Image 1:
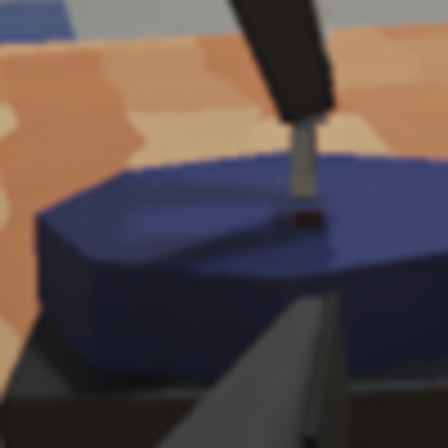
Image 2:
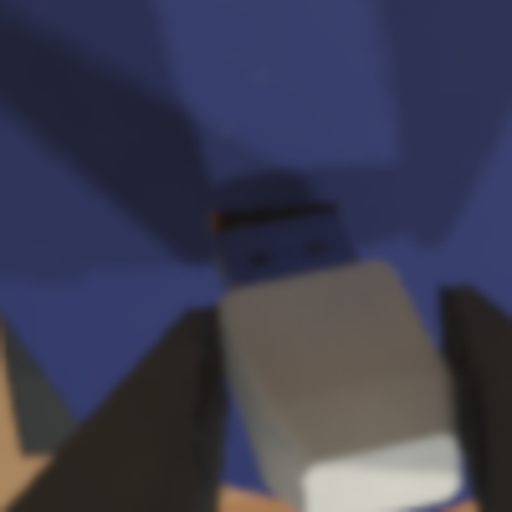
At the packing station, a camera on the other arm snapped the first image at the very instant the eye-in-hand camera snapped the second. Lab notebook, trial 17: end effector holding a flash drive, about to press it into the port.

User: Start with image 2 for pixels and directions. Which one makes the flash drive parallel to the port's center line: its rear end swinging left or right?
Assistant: Left
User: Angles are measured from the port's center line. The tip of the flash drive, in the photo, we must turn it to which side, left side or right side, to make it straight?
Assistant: right
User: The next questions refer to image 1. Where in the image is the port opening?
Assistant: (308, 219)
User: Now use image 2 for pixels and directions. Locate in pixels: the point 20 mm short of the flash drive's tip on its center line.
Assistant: (330, 365)
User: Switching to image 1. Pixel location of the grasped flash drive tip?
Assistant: (303, 197)
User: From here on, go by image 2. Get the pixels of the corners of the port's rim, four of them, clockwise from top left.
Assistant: (209, 212), (336, 201), (340, 244), (214, 254)
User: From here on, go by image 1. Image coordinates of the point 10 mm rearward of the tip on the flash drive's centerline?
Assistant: (303, 137)
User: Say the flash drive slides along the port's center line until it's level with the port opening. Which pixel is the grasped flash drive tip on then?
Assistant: (303, 219)
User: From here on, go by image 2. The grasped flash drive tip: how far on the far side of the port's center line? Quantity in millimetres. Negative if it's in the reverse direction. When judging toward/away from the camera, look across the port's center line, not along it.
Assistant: -1
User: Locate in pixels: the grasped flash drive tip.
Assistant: (275, 242)
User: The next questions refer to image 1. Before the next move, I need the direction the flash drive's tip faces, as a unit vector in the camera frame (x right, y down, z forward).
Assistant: [0.00, 1.00, -0.05]
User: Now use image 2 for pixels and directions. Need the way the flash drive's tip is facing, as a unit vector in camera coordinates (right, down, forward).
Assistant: [-0.27, -0.44, 0.86]
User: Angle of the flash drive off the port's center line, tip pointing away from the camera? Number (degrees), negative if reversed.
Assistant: -1
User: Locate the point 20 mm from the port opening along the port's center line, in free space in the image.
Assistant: (279, 348)
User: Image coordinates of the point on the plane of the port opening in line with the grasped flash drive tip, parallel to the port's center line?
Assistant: (274, 221)
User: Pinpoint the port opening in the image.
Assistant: (275, 228)
